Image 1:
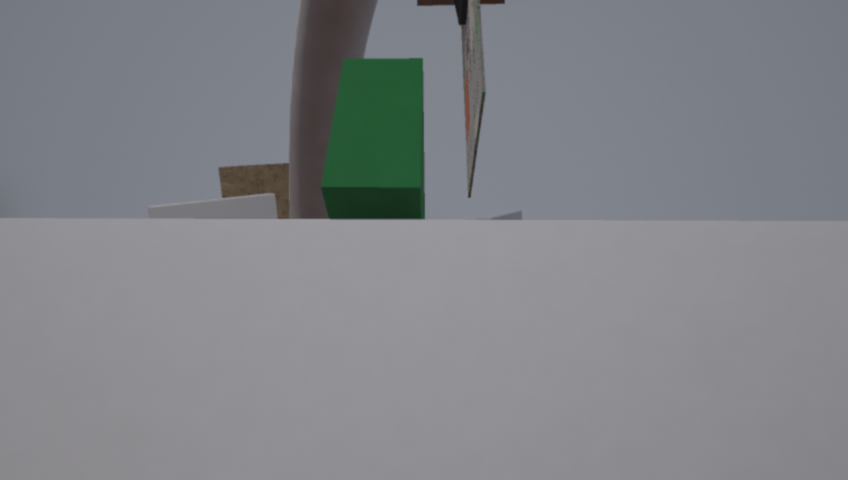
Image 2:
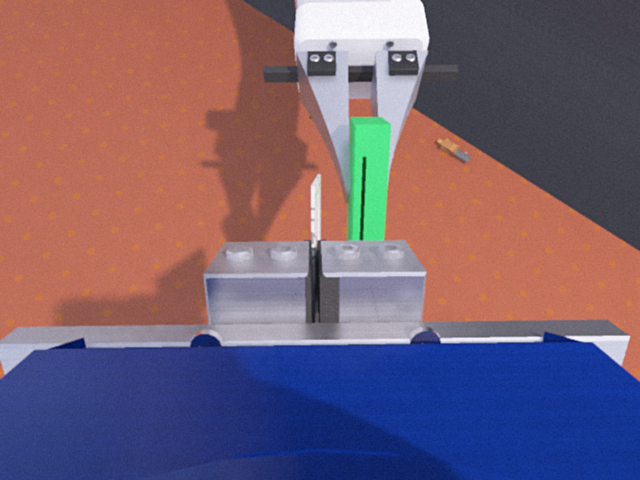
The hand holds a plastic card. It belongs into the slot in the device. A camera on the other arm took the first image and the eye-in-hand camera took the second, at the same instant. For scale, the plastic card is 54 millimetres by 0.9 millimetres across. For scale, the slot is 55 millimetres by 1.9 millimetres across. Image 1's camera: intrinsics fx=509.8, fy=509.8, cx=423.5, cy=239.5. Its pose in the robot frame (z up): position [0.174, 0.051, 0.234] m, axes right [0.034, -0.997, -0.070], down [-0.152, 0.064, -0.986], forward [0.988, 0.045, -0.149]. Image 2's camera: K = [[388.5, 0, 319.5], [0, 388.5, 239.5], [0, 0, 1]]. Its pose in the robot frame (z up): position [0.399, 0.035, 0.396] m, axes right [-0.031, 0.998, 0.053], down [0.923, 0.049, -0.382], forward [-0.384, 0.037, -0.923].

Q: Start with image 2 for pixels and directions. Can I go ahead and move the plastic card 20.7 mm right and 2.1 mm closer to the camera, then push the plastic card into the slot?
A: Not yet. Tilt the plastic card's rear end 11° farther from the camera, pivoting on its leading end. Then make that move, and slide it straight in.
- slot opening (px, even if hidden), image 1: (405,189)
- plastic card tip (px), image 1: (475,153)
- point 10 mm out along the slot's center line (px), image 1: (406,163)
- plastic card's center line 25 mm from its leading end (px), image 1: (472,89)
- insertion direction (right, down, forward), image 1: [-0.01, 0.80, -0.59]
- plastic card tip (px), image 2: (319,235)
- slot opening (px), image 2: (362,213)
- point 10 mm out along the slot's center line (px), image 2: (364,220)
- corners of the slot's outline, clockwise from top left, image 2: (362,157), (366,157), (362,263), (358,263)
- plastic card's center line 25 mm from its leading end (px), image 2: (318,247)
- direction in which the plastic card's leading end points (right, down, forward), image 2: [0.01, -0.20, 0.98]
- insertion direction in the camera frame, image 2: [0.02, -0.38, 0.92]
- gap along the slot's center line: 18.1 mm
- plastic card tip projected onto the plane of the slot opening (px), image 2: (320,221)
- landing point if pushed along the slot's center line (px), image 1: (478,198)
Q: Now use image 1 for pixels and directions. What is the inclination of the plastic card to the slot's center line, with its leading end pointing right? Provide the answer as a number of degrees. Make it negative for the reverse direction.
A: 0
